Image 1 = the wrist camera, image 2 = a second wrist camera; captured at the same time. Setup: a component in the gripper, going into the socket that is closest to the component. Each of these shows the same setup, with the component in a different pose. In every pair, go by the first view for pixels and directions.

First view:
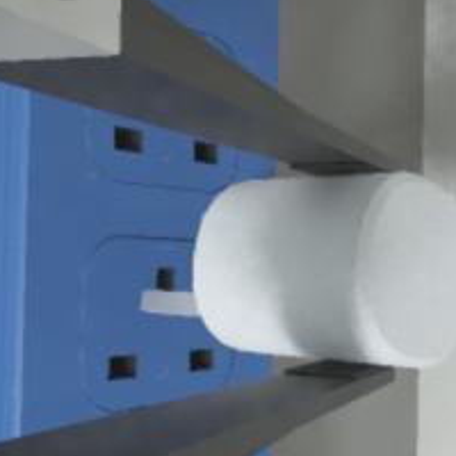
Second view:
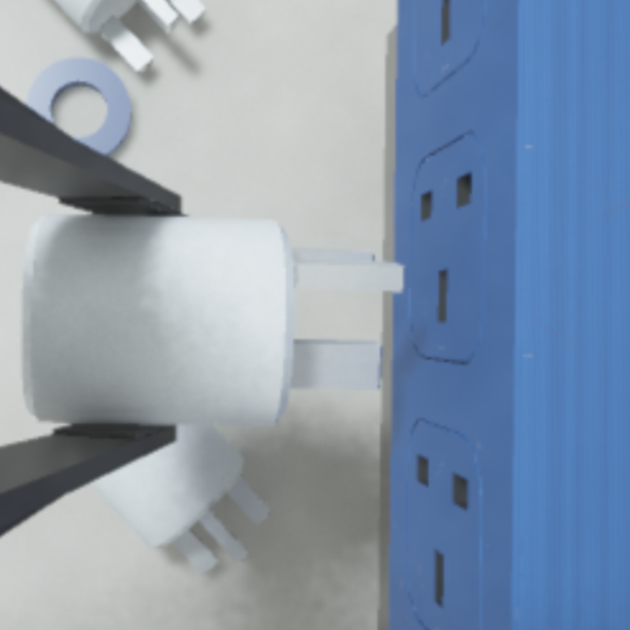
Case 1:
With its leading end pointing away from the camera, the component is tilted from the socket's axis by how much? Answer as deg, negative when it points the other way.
0.2
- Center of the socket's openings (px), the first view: [164, 321]

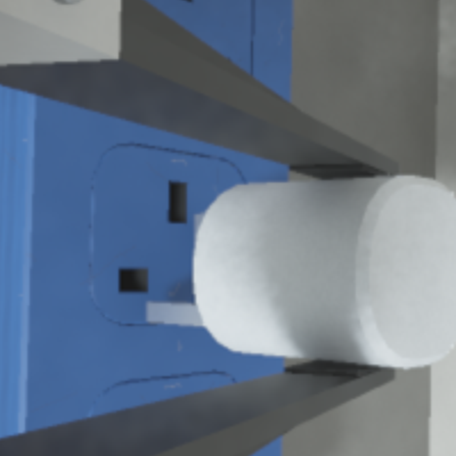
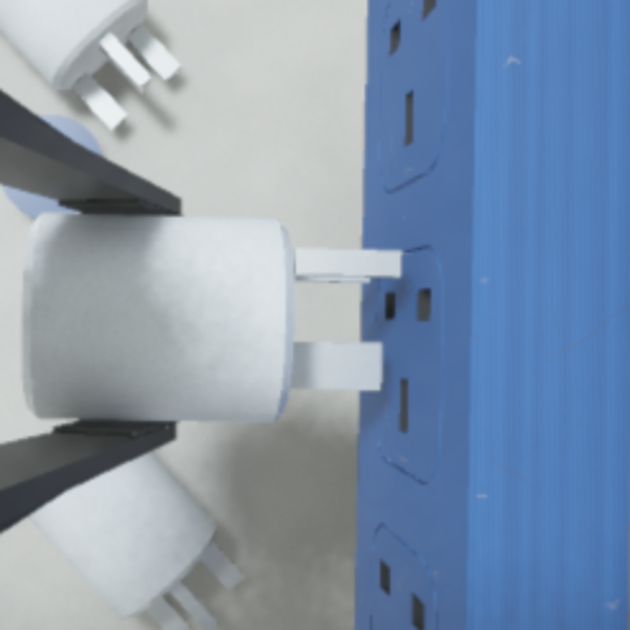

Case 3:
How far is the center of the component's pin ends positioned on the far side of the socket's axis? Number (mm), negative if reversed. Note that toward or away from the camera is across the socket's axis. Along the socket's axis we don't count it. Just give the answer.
4

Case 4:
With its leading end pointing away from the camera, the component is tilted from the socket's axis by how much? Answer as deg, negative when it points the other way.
0.0
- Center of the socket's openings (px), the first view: [176, 236]

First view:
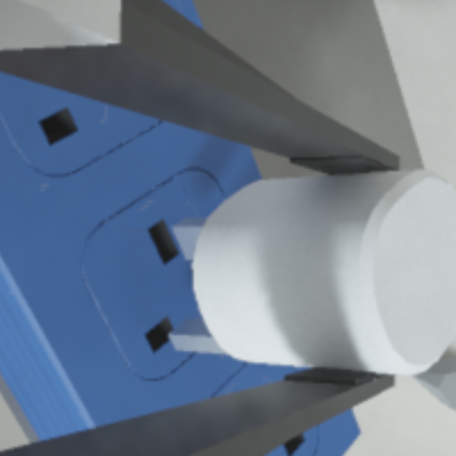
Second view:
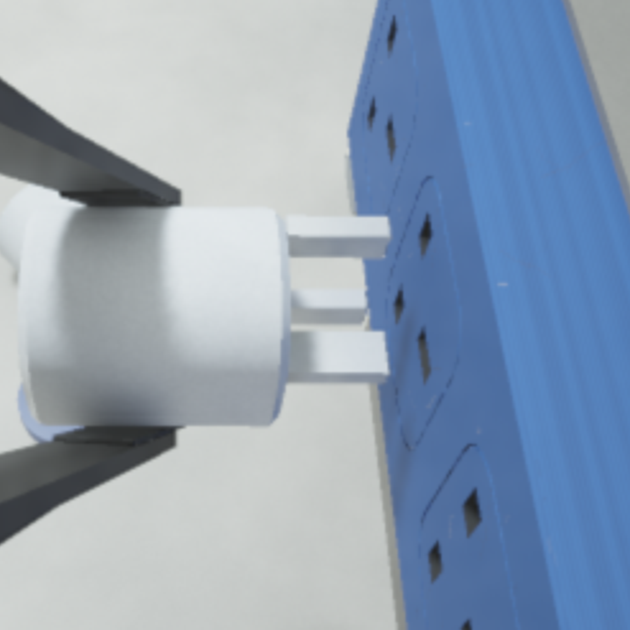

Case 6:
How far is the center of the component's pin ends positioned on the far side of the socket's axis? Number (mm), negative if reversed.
0

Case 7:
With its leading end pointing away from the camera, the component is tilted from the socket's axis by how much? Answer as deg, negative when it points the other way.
-0.2
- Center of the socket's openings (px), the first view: [177, 271]

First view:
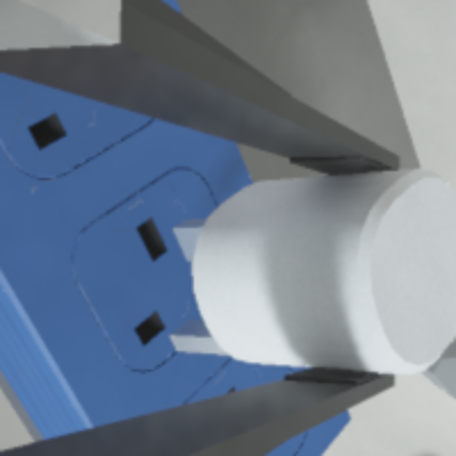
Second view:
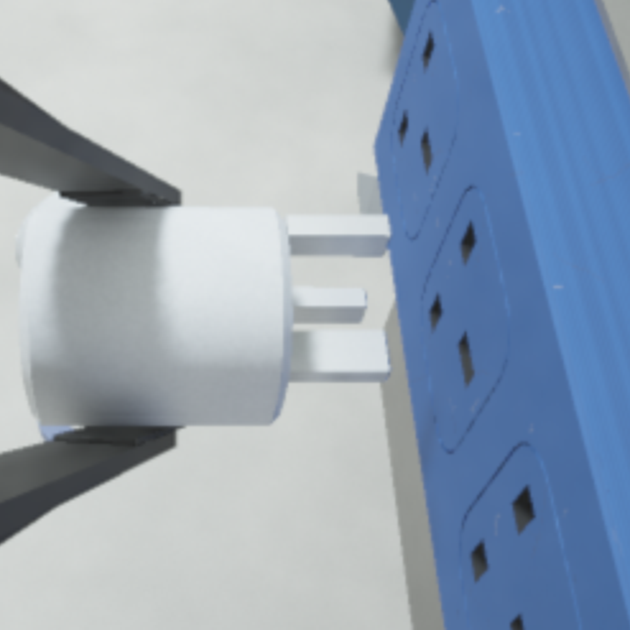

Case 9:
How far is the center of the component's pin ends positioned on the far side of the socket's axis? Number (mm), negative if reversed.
-4

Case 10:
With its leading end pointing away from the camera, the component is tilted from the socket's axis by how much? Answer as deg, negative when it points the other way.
-0.7
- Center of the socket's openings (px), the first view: [166, 267]

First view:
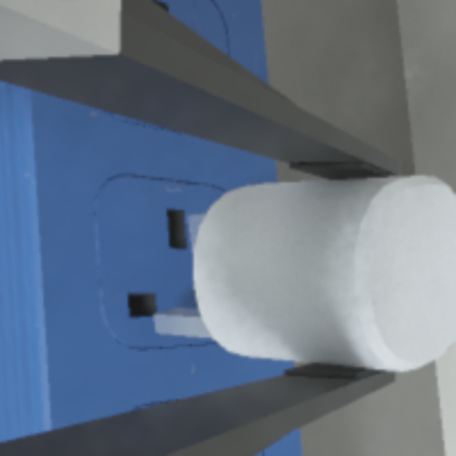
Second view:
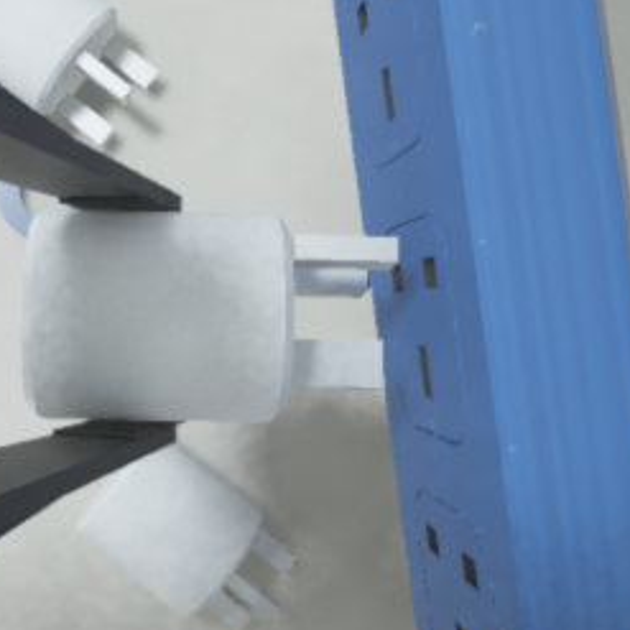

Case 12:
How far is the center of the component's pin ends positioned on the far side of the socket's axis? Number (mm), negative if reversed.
-1

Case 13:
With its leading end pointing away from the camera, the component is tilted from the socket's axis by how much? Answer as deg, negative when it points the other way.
2.3
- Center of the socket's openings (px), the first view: [179, 262]

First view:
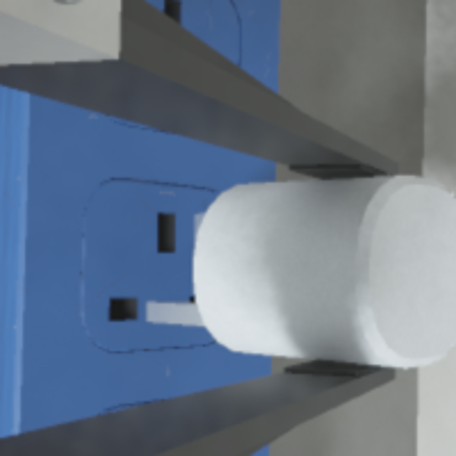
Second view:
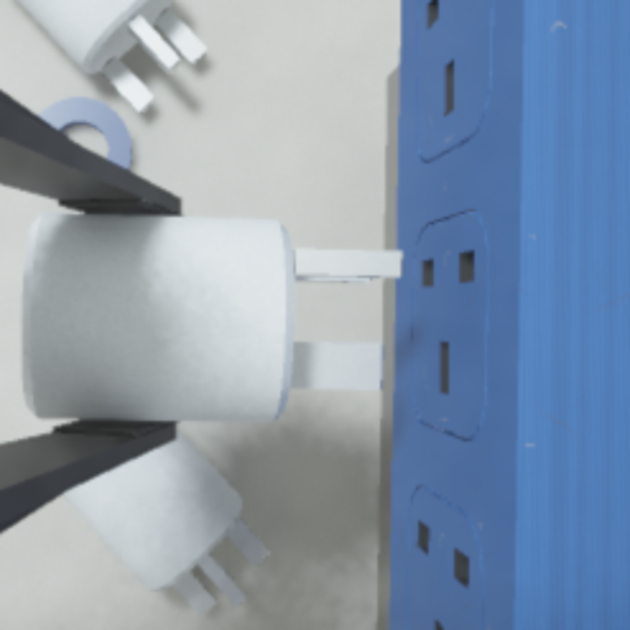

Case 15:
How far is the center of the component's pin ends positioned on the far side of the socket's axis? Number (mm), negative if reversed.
0

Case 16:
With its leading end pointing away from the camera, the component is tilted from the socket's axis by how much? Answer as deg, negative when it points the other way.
0.0
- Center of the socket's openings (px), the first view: [165, 266]
